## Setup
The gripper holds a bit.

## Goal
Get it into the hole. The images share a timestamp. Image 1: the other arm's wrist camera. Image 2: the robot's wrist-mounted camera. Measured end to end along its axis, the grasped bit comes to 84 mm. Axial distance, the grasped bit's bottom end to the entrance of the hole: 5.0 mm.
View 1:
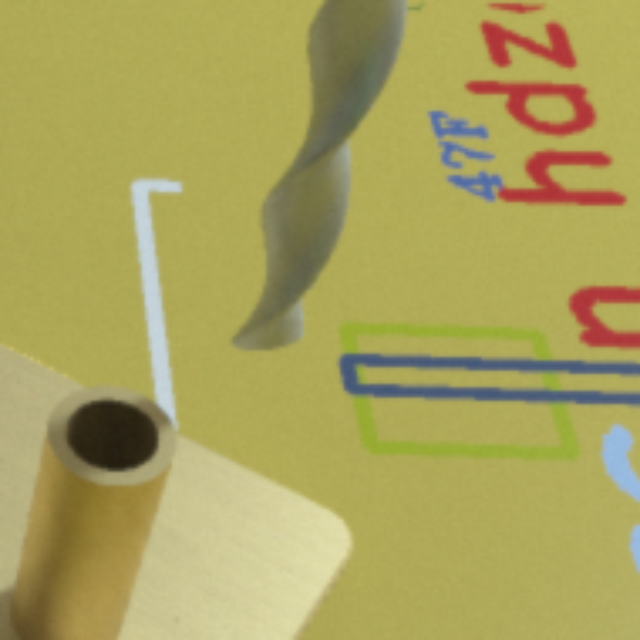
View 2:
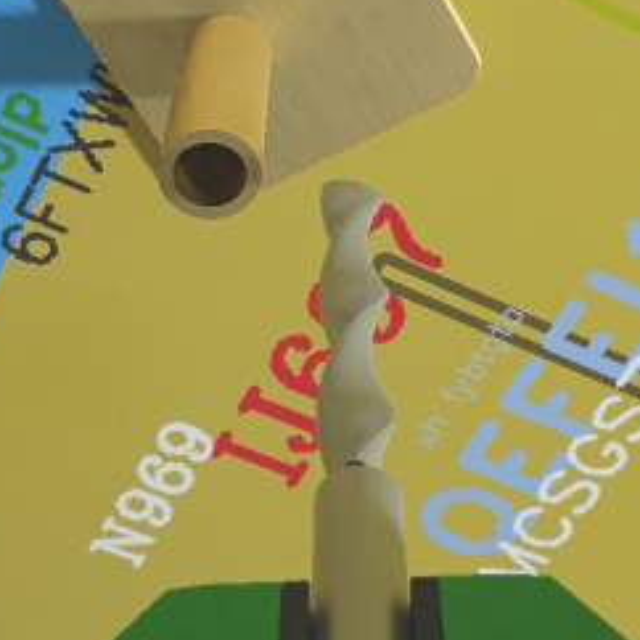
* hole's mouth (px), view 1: [112, 434]
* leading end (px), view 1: [267, 337]
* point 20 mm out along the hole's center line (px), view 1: [151, 278]
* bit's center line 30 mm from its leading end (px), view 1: [347, 63]
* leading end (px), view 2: [352, 193]
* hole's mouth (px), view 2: [209, 174]
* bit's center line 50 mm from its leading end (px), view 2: [359, 532]
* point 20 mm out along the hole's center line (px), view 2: [194, 281]
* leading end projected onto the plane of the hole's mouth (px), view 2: [351, 169]
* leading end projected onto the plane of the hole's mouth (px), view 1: [254, 373]

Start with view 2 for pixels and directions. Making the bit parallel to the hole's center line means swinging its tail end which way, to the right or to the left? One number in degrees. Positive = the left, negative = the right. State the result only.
-1

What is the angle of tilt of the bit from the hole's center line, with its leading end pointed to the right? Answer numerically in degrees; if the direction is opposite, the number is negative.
1

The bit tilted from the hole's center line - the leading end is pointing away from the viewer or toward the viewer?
away

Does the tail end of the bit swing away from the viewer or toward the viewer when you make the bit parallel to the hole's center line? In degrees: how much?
away, 2°

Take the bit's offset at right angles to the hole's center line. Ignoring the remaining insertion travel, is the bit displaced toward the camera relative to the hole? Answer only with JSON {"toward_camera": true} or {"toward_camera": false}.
{"toward_camera": true}

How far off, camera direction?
2 mm too close to the camera.
